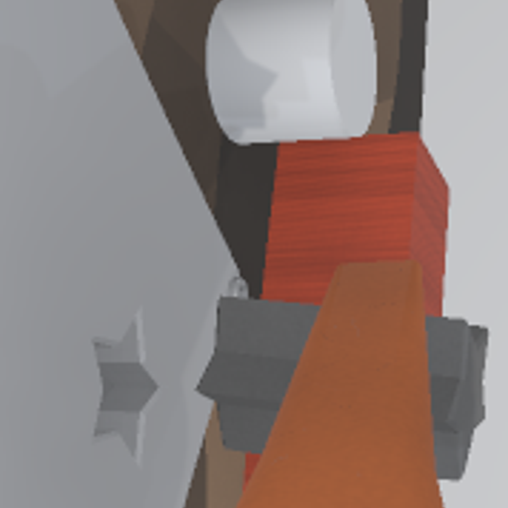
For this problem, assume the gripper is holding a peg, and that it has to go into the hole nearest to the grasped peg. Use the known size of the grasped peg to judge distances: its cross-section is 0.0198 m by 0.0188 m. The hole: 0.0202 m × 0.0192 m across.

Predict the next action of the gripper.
Swing the peg's tail end 6° up in the image, pivoting on its leading end. Twist it 20° counterclockwise, as seen from its tail end. Move the peg 3.0 mm down in the image and 4.9 mm farther from the camera. Then slide it straight in.
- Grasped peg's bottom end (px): (229, 366)
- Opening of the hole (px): (127, 388)
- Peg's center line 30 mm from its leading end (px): (460, 393)
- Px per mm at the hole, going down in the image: 7.4
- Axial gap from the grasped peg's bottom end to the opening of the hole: 17.5 mm
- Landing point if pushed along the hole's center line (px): (109, 365)
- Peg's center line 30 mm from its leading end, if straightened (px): (462, 368)
